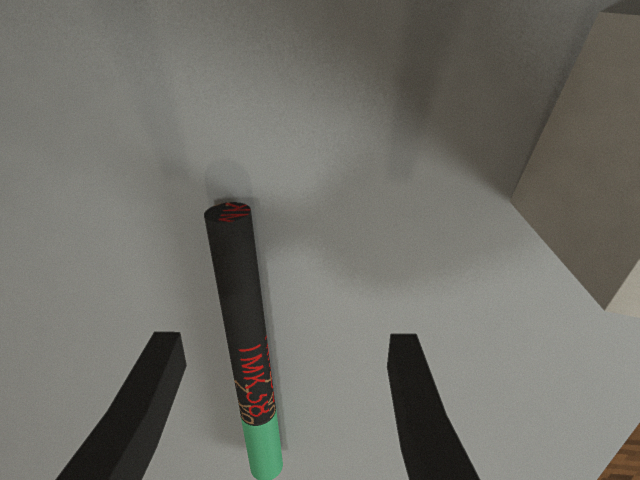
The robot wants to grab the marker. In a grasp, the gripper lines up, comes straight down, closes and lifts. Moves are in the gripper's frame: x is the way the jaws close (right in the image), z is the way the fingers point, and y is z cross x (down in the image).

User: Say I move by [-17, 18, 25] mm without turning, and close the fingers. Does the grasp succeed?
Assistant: No.
